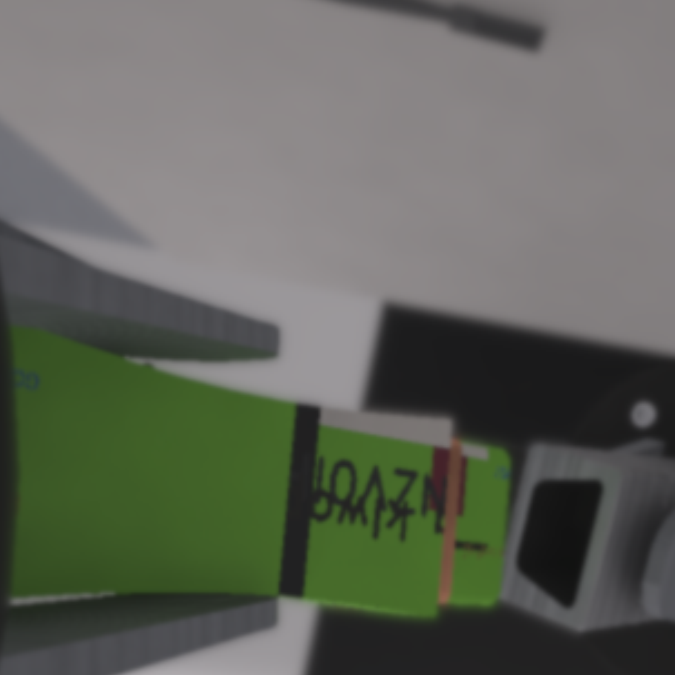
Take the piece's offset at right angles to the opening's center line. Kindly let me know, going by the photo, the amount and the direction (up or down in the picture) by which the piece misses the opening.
Up, 1.2 mm
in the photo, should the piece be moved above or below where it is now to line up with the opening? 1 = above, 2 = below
2
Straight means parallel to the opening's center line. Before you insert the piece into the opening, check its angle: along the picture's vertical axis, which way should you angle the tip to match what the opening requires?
Up
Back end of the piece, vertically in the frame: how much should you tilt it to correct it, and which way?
5°, down
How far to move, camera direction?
3.2 mm away from the camera.
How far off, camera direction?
3.2 mm too close to the camera.
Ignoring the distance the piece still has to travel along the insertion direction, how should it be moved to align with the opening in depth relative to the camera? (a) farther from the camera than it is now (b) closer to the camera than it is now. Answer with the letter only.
a
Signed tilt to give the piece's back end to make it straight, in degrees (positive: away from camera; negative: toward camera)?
-6°
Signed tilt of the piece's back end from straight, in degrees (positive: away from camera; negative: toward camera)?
+6°
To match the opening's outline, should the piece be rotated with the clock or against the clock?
with
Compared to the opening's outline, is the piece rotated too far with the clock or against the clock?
against
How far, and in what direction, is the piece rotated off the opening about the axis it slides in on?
15 degrees counterclockwise
